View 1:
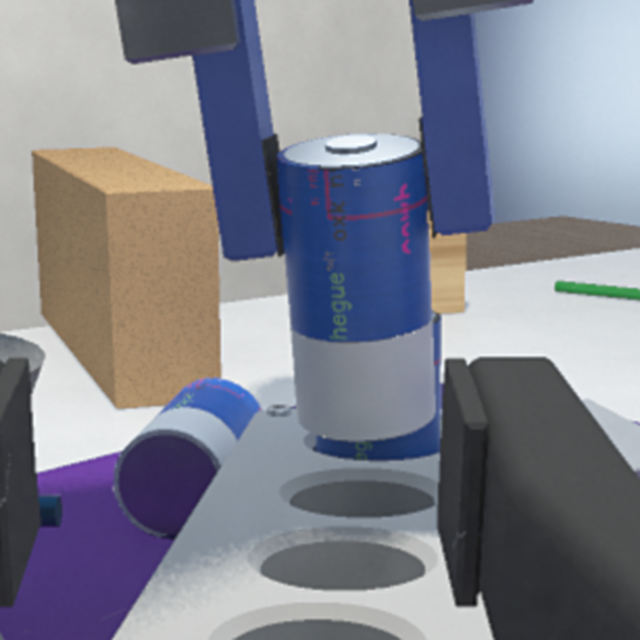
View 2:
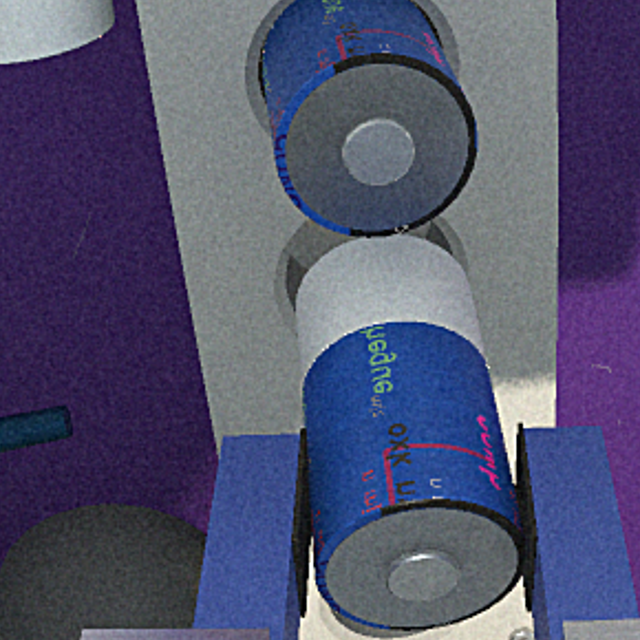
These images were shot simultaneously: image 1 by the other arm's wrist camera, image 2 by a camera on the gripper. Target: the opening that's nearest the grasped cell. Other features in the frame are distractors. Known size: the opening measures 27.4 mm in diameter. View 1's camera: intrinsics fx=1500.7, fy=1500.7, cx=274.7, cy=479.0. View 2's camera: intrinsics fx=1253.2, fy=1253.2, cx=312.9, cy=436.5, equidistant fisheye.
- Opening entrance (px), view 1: [362, 491]
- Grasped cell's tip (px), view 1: [366, 414]
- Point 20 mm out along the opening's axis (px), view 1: [362, 387]
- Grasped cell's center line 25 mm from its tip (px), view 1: [358, 287]
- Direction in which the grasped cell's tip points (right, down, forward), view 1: [0.08, 0.91, 0.42]
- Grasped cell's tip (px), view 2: [383, 302]
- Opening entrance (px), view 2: [372, 282]
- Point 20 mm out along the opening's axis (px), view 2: [389, 353]
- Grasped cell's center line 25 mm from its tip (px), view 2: [401, 423]
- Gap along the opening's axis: 14 mm
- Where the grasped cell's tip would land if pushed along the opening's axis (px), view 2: [371, 256]
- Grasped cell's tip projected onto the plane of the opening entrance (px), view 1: [365, 484]
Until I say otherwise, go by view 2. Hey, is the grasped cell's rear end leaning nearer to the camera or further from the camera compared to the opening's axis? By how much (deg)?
Further, 8°
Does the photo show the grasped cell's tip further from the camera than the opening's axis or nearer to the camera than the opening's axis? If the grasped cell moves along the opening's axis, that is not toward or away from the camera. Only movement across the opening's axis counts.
Nearer
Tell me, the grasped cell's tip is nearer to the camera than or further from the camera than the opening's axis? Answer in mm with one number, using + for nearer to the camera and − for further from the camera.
5
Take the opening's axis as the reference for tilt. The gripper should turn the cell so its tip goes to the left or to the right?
So the tip goes to the left.
